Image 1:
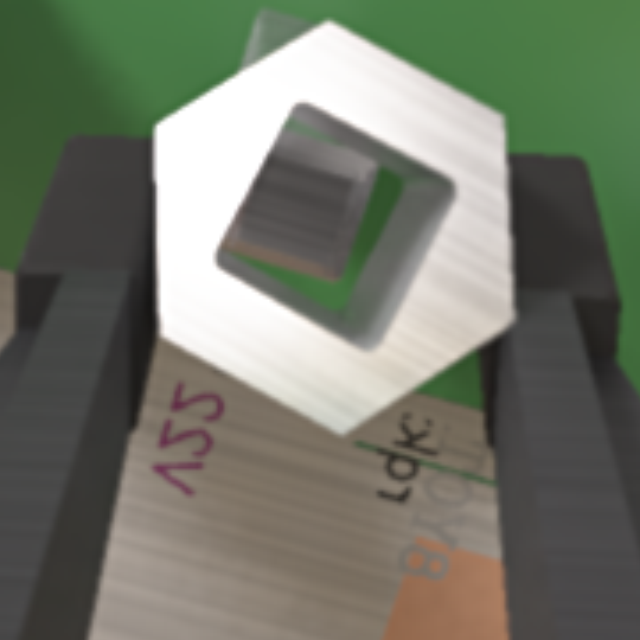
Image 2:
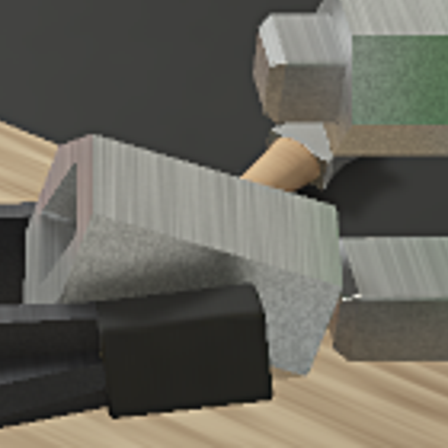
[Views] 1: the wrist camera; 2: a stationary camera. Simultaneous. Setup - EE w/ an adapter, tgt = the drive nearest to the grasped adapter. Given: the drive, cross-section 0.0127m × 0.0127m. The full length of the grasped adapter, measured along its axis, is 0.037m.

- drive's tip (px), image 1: (295, 209)
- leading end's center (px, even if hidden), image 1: (309, 211)
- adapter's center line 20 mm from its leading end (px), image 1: (321, 217)
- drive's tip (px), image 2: (330, 299)
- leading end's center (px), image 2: (302, 294)
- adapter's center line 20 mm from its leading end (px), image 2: (171, 256)
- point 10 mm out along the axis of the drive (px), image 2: (260, 300)
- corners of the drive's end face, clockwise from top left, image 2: (327, 246), (343, 297), (333, 353), (318, 301)
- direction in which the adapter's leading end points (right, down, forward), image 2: [0.94, 0.30, 0.14]
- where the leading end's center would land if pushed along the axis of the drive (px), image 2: (333, 294)
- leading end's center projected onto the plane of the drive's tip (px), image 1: (309, 194)

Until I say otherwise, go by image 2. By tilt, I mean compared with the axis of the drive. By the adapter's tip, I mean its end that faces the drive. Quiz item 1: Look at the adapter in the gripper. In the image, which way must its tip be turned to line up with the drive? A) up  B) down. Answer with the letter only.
A

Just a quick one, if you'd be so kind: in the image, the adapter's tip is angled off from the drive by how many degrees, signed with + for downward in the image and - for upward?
+16°

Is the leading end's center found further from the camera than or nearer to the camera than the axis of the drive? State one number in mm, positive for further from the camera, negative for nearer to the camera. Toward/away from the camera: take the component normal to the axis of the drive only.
-2

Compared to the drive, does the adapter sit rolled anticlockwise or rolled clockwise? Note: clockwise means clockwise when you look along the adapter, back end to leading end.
clockwise

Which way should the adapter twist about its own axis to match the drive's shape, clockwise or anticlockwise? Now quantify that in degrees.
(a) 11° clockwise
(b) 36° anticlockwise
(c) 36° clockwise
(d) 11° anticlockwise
d

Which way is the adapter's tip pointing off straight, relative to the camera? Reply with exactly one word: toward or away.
away

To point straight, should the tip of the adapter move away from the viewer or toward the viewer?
toward
